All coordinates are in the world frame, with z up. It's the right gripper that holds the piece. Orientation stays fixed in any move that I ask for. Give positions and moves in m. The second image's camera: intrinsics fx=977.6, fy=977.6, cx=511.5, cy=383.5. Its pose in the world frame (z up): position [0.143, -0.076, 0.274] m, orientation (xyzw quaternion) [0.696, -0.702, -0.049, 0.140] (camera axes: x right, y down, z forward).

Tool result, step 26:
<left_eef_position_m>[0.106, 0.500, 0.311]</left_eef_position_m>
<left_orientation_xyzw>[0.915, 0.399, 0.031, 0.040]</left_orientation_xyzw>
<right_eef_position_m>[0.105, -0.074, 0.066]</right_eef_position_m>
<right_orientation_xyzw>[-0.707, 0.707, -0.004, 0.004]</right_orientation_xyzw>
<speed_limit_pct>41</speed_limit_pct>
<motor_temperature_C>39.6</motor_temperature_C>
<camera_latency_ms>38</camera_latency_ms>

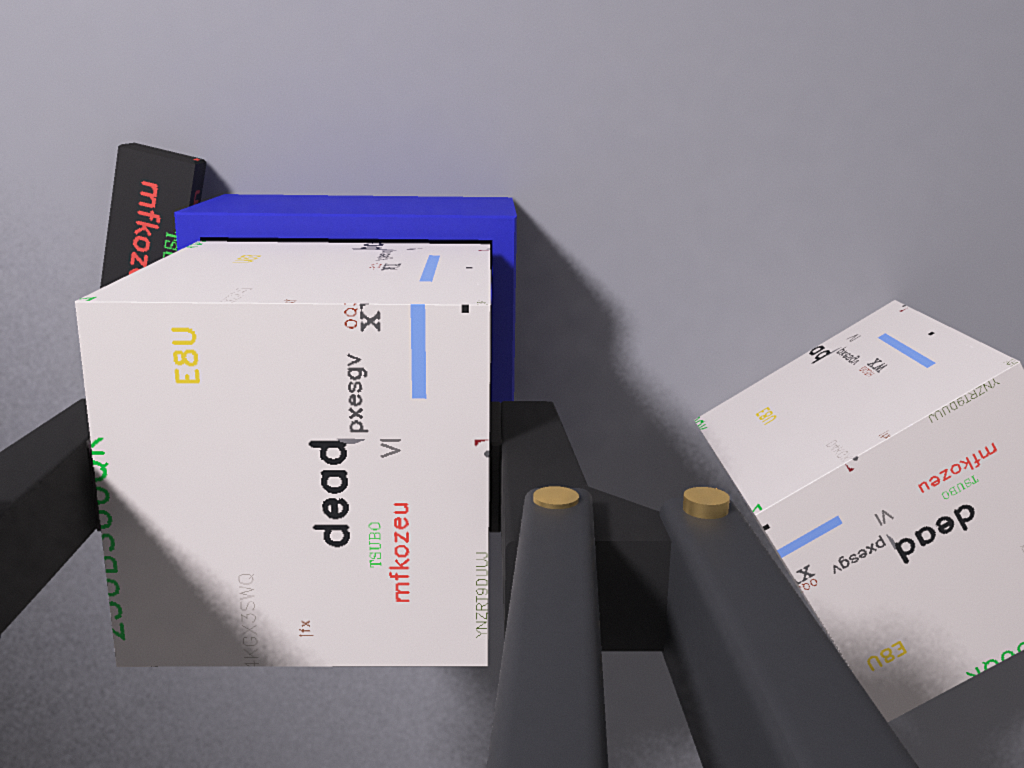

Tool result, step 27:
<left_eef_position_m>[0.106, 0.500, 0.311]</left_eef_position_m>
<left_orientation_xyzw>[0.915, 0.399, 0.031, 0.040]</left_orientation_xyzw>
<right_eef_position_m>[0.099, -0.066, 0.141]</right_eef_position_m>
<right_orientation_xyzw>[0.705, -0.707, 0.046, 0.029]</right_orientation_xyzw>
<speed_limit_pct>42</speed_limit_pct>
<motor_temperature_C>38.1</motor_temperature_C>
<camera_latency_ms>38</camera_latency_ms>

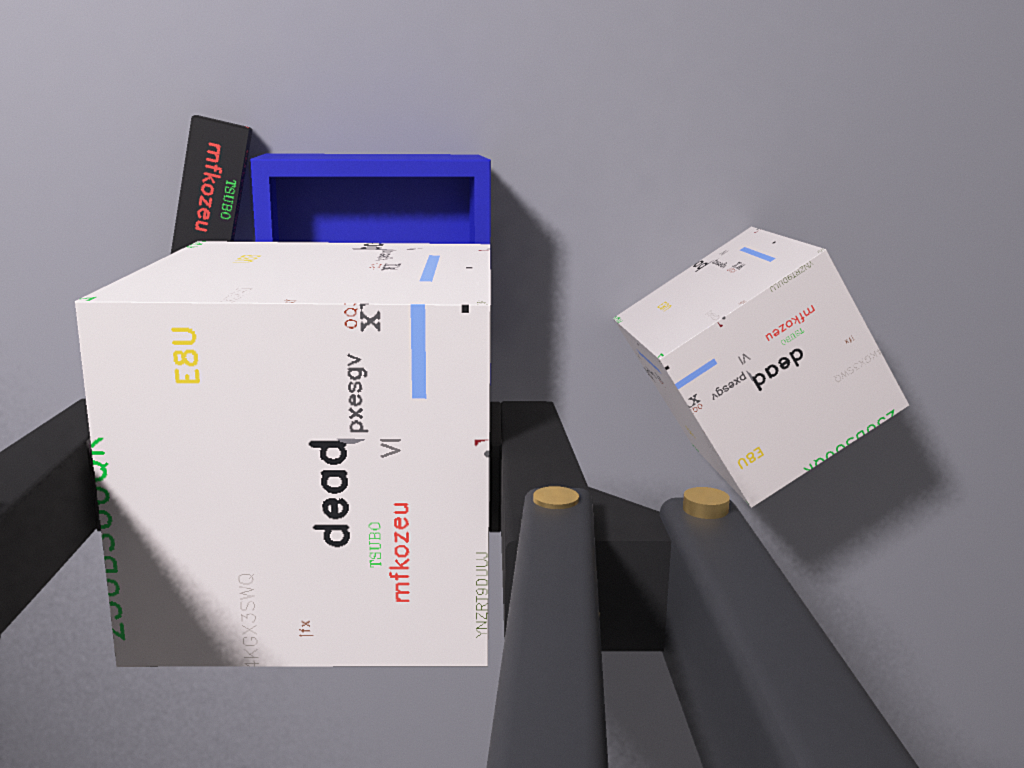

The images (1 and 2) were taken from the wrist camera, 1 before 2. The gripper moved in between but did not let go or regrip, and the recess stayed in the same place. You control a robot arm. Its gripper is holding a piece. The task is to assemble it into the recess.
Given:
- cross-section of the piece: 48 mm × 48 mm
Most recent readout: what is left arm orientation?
[0.915, 0.399, 0.031, 0.040]

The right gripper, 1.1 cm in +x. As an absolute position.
[0.110, -0.066, 0.141]
